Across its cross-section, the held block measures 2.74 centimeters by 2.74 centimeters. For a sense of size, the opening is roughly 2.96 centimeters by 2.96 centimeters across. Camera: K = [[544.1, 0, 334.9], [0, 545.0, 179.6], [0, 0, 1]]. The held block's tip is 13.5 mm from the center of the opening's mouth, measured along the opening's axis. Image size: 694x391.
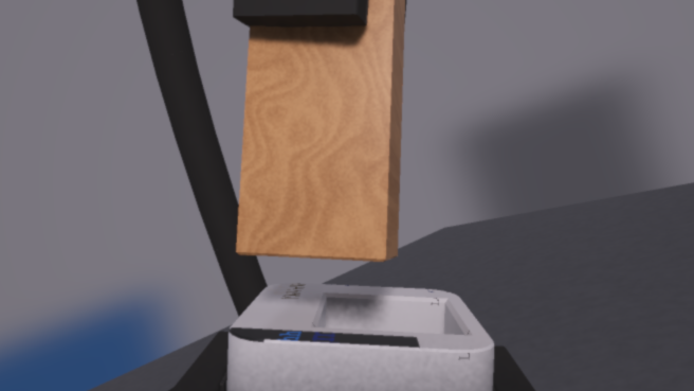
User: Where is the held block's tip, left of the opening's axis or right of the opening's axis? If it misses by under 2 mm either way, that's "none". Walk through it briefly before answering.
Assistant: Tip at (324, 256), opening at (388, 311)
Gap along the axis ≈ 13.5 mm
Pushed straight in, it lands at (322, 322)
Its miss has a component of 65.0 px left
Scale that way ≈ 4.69 px/mm
Offset = 65.0 / 4.69 = 13.9 mm
Answer: Left
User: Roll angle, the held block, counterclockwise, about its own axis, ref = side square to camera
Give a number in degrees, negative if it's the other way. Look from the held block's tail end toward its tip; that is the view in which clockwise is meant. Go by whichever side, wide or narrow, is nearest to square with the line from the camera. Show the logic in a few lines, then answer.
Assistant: Across its tip, its midline runs from (262, 253) to (389, 259)
Square to the camera, that would run from (259, 253) to (389, 258)
So it's rolled about 12° clockwise
Answer: -12
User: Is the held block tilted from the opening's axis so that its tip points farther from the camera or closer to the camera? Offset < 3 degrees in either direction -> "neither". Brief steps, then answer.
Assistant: If it were straight, the held block would be seen about 81° from end-on
It's seen about 88° from end-on
Its tail end leans 88 - 81 = 7° farther from the camera, so its tip points closer to the camera
Answer: Closer
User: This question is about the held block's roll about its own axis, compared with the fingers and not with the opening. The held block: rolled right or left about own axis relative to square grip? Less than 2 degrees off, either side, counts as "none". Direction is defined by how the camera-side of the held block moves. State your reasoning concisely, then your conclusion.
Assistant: Across its tip, its midline runs from (262, 253) to (389, 259)
Square in the fingers, that would run from (264, 253) to (389, 259)
So it's rolled about 5° right
Answer: Right
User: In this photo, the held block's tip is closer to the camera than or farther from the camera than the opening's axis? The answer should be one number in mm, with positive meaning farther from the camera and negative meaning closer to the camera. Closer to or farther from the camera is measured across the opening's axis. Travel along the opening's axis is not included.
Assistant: -12.1
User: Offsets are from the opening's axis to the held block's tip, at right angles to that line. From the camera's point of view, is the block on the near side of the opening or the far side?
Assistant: The near side.
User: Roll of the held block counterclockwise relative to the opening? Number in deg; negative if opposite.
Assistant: -8
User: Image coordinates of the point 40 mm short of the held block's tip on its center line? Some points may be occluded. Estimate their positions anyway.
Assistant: (333, 63)
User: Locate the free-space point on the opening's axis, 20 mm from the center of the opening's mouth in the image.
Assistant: (391, 221)
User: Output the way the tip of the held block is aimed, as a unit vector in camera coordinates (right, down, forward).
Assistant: [-0.04, 0.99, -0.10]
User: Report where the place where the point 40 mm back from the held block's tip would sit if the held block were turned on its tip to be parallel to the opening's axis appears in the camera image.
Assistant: (331, 58)
